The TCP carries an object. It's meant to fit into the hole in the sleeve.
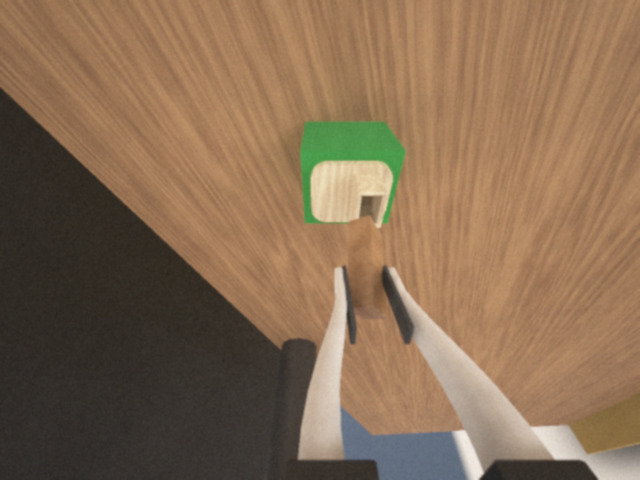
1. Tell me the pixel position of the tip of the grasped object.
[366, 228]
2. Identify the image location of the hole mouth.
[370, 211]
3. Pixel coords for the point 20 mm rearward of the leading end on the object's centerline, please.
[366, 259]
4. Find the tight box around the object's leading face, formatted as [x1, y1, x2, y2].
[349, 215, 381, 239]
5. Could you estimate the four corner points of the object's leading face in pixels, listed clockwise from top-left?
[349, 220], [369, 215], [381, 235], [362, 239]
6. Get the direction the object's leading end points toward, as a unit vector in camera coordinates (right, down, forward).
[0.09, -0.84, 0.53]
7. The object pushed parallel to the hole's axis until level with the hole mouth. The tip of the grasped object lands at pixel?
[362, 211]
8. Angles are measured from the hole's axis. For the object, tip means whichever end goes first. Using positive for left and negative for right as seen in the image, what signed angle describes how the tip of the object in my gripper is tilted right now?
-10°
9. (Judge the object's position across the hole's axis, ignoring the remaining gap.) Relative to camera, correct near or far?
Far
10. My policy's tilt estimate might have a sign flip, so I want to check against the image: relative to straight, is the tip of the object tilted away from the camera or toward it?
The tip is tilted toward the camera.
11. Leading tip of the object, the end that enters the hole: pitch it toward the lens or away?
Away
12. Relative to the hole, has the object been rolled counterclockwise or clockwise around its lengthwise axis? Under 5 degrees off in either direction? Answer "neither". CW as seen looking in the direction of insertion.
counterclockwise
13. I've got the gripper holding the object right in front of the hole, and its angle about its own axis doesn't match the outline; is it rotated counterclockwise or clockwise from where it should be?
It's rotated 29° counterclockwise from where it should be.
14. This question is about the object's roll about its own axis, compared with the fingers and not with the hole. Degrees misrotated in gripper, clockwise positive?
-30°
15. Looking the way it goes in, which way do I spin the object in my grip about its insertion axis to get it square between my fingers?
Clockwise
